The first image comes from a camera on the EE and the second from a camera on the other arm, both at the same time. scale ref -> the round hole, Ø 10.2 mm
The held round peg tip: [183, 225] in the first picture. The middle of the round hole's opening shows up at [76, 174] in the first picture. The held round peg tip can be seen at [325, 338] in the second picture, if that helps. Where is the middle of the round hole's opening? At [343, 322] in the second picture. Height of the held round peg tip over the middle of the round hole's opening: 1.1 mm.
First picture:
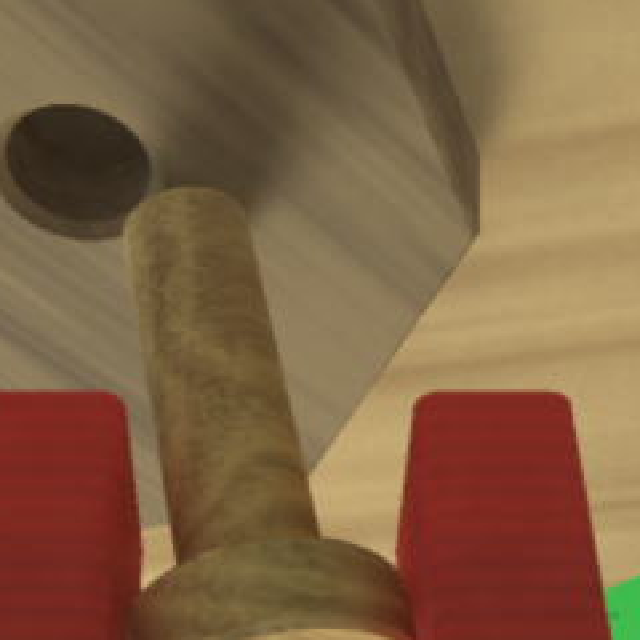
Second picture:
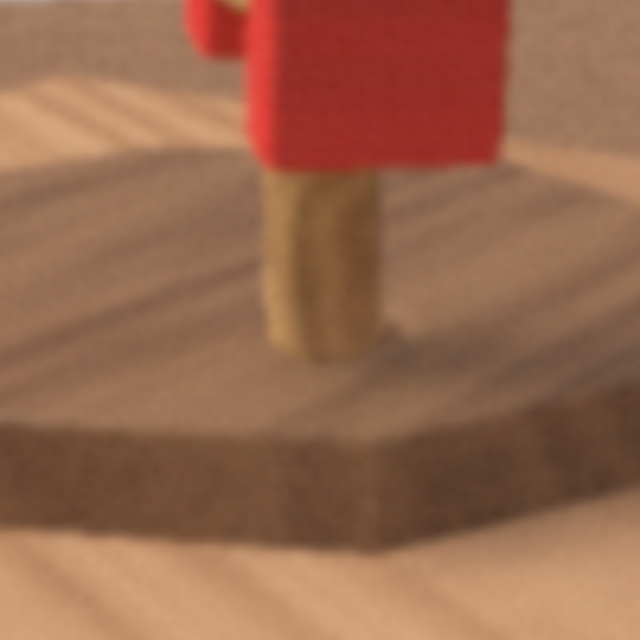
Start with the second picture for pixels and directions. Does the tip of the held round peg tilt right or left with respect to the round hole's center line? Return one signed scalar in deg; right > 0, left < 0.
+1
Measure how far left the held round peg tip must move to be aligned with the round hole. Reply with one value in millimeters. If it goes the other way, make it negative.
-1.4
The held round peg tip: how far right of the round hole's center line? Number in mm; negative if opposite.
-1.4
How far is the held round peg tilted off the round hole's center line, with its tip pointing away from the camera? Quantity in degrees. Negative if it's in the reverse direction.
+16
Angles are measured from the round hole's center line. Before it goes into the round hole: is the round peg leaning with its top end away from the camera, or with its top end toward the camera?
toward
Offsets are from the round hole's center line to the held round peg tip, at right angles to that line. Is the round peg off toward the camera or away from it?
toward
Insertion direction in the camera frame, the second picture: [0.01, 0.96, 0.28]
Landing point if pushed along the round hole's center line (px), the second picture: [325, 352]
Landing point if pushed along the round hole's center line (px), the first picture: [186, 214]
